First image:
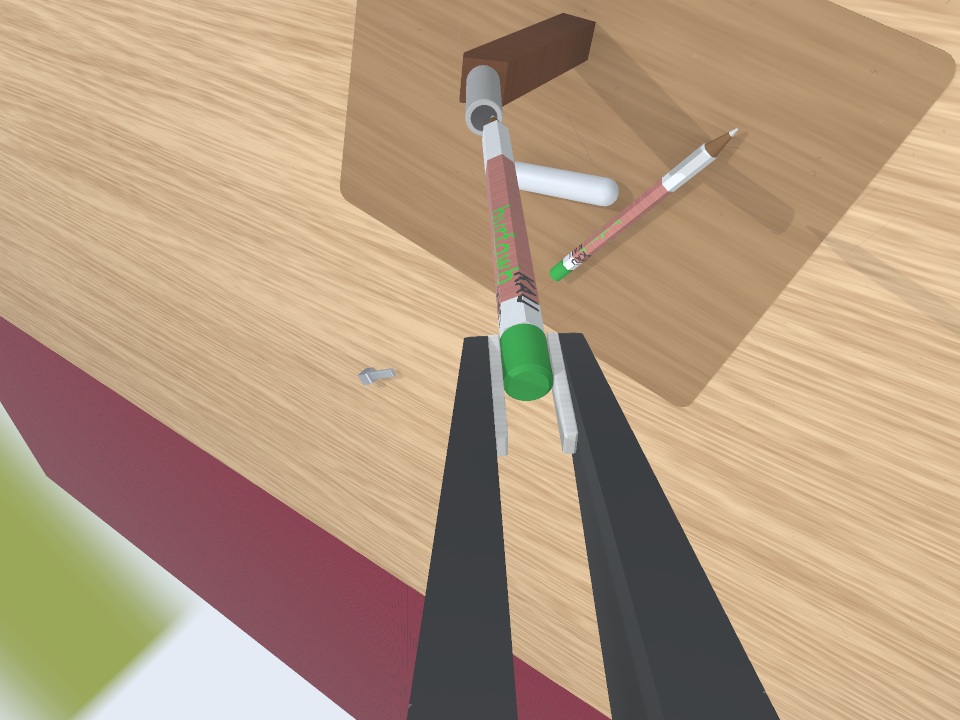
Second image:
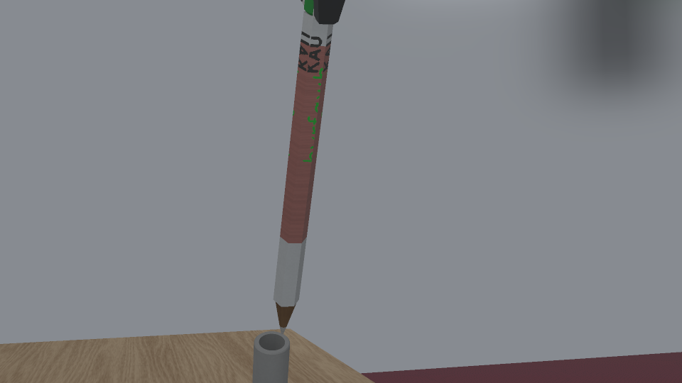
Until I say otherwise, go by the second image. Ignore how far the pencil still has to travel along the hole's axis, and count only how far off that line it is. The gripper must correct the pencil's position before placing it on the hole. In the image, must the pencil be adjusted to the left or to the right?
To the left
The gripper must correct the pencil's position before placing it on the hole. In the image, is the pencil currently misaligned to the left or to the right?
To the right
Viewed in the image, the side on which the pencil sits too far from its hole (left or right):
Right
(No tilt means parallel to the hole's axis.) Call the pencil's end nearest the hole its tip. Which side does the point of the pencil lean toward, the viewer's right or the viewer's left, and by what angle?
The viewer's left, 3°
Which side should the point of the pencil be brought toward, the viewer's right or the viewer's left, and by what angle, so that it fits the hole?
The viewer's right, 3°
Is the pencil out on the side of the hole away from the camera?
No
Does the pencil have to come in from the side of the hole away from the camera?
No
